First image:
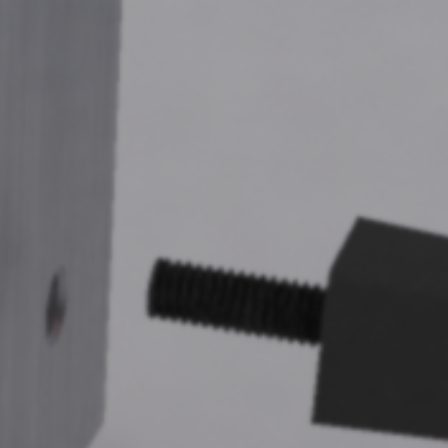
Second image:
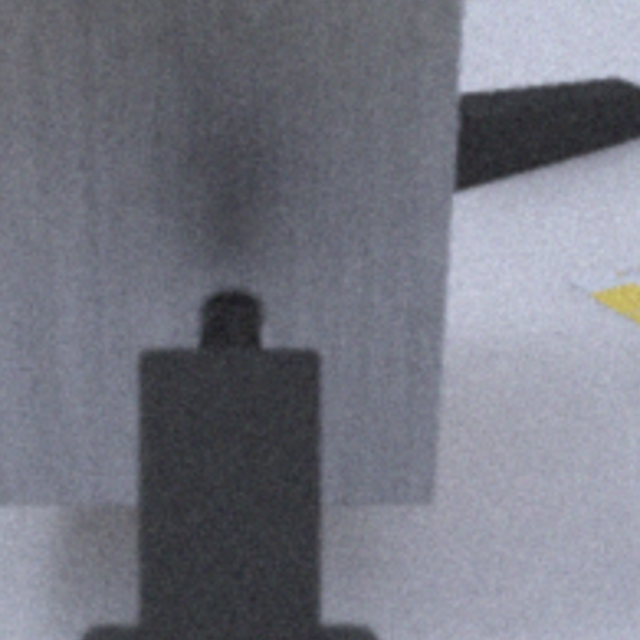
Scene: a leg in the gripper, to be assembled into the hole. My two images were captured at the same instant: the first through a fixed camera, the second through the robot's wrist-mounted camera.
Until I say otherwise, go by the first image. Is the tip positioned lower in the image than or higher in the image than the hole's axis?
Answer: Higher
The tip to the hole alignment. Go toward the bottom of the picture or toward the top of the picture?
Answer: Down
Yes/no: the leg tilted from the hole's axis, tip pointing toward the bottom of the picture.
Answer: No
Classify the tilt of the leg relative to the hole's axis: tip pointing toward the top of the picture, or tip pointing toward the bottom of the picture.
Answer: Up
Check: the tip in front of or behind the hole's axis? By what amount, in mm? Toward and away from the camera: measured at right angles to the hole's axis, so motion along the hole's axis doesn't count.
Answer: In front, 2.0 mm
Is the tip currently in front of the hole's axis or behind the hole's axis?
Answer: In front
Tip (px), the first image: (153, 287)
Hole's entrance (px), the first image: (56, 305)
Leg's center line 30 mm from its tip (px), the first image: (406, 331)
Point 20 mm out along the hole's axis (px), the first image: (218, 328)
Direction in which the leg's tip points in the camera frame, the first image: [-0.91, -0.16, 0.39]
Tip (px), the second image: (229, 332)
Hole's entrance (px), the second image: (232, 321)
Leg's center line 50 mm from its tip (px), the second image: (229, 583)
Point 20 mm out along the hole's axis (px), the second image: (232, 394)
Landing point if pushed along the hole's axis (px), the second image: (229, 291)
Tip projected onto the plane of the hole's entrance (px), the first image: (57, 274)
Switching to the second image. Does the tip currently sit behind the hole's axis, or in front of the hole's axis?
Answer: In front
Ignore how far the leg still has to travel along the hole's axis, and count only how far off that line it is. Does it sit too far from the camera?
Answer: No.
